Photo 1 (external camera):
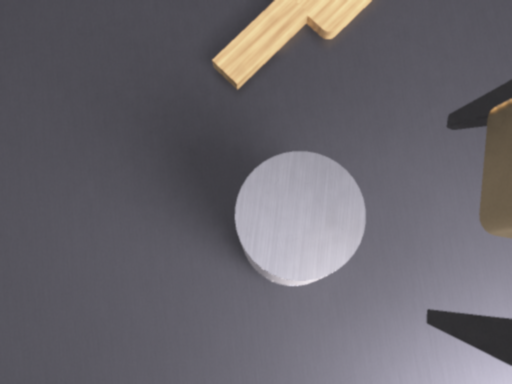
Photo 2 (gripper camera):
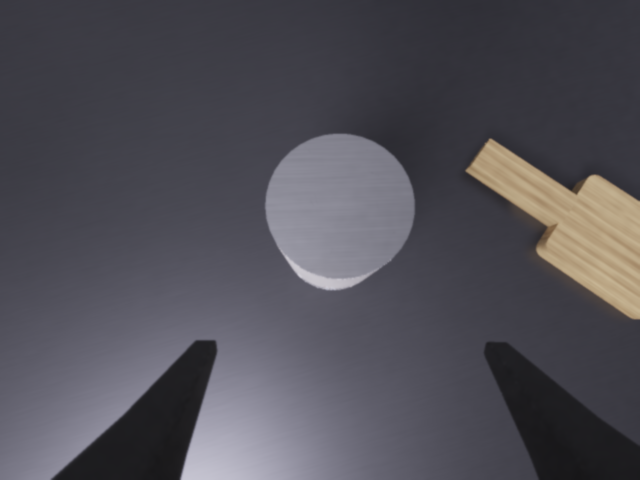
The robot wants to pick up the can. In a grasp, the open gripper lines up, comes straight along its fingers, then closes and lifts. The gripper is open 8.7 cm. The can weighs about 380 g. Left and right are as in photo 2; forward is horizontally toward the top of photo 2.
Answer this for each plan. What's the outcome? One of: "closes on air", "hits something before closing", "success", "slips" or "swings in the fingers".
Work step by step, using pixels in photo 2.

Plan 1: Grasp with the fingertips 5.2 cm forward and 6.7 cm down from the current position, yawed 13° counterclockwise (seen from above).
Open fingertips: (257, 249) and (422, 214)
Their height above the table: 10.0 cm
Way in: clear.
The fingers overlap it by 1.4 cm from their tips.
Width at the pads: 7.0 cm
Once gripped, the pads press on it about 15° from head-on.
Weight: about 380 g
Center of mass: (335, 226)
The pads can hold that.
Answer: success
